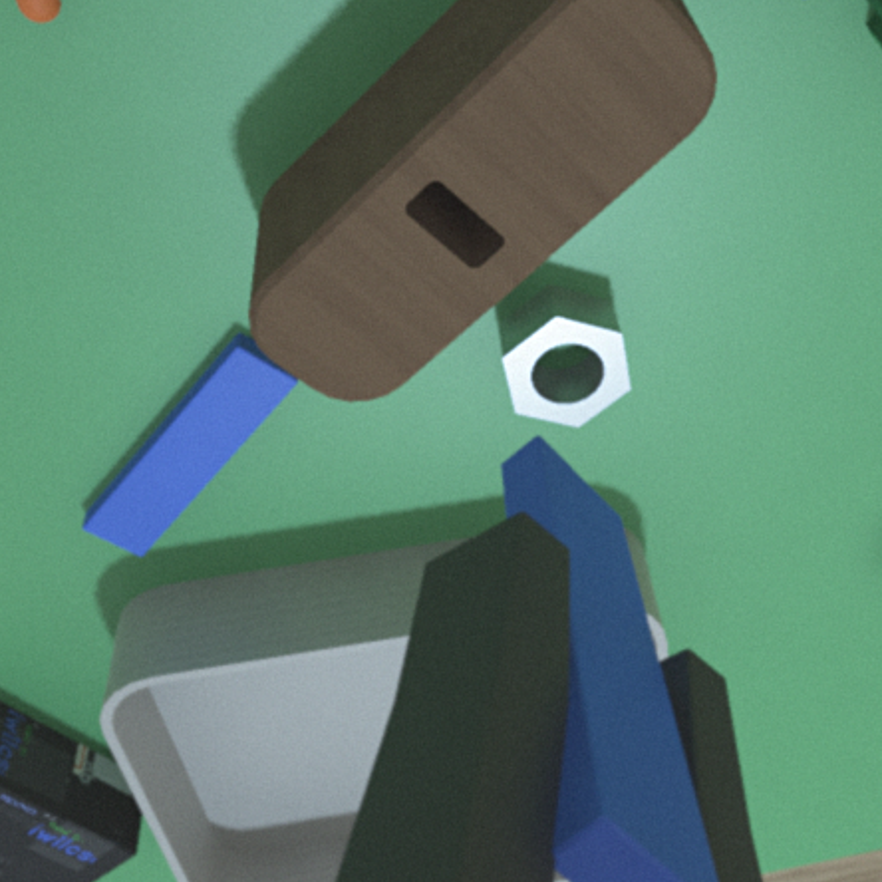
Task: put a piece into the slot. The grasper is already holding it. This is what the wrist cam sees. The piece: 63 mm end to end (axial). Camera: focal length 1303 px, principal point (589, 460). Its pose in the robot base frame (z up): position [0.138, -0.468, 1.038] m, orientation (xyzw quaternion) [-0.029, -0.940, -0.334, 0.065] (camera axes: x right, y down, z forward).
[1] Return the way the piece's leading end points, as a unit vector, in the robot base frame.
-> [-0.03, 0.21, -0.98]
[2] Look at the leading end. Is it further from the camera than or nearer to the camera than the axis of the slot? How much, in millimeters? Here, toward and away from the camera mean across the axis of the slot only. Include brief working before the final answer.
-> Leading end at (561, 491), slot at (455, 225)
Gap along the axis ≈ 87.1 mm
Pushed straight in, it lands at (496, 158)
Its miss has a component of 60.4 px nearer to the camera
Scale that way ≈ 5.32 px/mm
Offset = 60.4 / 5.32 = 11.4 mm
So: Nearer, 11.4 mm
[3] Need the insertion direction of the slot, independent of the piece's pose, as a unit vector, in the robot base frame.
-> [0.00, 0.00, -1.00]
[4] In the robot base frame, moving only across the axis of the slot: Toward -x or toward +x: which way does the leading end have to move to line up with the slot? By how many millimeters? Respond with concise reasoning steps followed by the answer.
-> Move to the right ≈ -8.8 mm, along [-1.00, -0.08, 0.00]
Move further from the camera ≈ 11.4 mm, along [-0.08, 1.00, 0.00]
x: -8.8 × -1.0 + 11.4 × -0.08 = 7.9 mm
So: +x, 7.9 mm
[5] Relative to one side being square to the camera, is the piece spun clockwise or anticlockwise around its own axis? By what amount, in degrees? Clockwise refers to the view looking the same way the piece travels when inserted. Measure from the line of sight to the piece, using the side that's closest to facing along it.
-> Anticlockwise, 31°
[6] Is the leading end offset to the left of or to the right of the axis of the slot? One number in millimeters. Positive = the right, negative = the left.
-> 8.8
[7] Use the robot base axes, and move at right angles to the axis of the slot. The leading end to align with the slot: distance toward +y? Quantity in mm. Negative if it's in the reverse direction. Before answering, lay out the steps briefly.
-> Move to the right ≈ -8.8 mm, along [-1.00, -0.08, 0.00]
Move further from the camera ≈ 11.4 mm, along [-0.08, 1.00, 0.00]
y: -8.8 × -0.08 + 11.4 × 1.0 = 12.1 mm
So: 12.1
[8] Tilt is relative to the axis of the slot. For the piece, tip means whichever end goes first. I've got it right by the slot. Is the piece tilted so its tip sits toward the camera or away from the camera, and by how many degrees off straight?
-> Tip away from the camera, 12°
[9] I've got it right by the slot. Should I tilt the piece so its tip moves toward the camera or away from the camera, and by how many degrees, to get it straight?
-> Tip toward the camera, 12°
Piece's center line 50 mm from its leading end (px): (616, 777)
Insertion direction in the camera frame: [-0.14, -0.62, 0.77]
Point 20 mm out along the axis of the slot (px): (463, 285)
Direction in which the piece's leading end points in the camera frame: [-0.11, -0.45, 0.88]
